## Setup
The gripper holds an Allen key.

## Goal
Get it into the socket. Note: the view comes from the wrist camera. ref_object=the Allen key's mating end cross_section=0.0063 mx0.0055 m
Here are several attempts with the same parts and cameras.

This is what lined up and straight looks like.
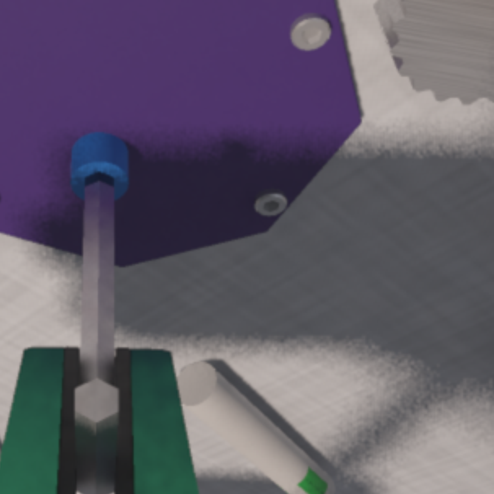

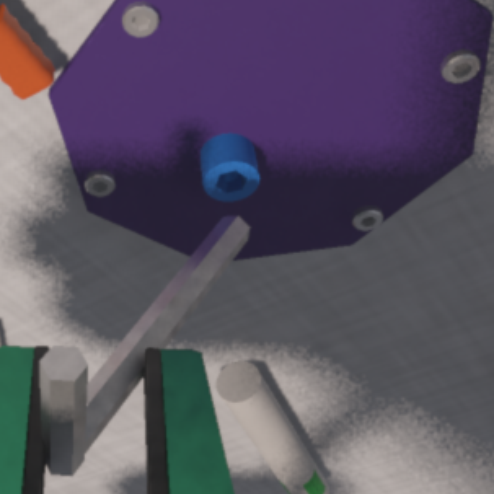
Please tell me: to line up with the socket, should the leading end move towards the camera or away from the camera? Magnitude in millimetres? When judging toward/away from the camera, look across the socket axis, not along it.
2.6 mm away
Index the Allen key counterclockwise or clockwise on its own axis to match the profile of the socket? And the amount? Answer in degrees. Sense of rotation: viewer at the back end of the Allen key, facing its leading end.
9.3 deg clockwise
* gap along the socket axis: 14.8 mm

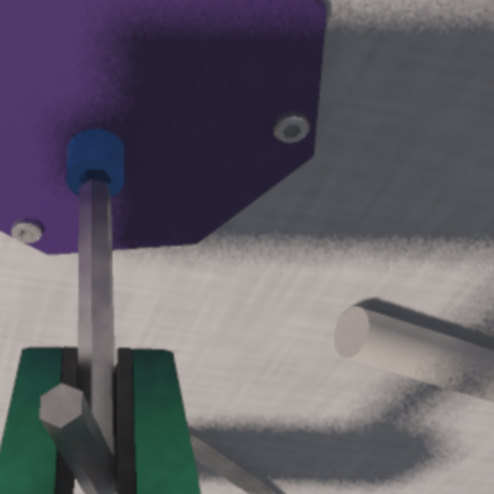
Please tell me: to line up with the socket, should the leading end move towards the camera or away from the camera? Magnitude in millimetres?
0.1 mm towards
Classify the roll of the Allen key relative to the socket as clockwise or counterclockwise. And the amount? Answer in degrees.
16.4 deg clockwise
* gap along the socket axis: 2.5 mm

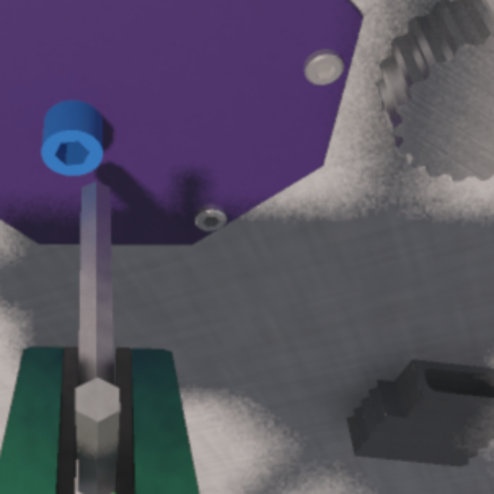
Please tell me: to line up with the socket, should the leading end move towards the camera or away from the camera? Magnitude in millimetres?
9.4 mm towards
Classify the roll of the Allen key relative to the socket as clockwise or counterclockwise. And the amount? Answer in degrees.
21.8 deg counterclockwise
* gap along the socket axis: 0.5 mm

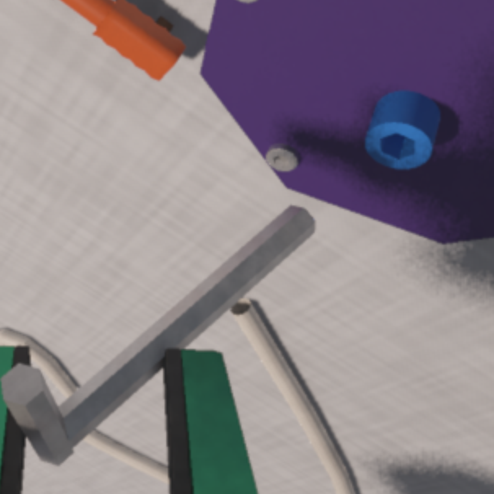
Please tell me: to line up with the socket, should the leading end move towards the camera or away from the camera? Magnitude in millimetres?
3.0 mm towards
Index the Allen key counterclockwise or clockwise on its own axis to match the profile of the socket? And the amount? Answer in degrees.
11.7 deg counterclockwise
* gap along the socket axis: 19.4 mm
